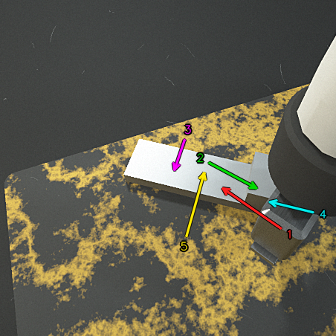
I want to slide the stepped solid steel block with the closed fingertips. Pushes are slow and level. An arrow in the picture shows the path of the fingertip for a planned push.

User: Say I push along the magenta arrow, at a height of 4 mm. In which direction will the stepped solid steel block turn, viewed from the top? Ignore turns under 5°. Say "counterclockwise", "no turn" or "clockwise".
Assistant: counterclockwise
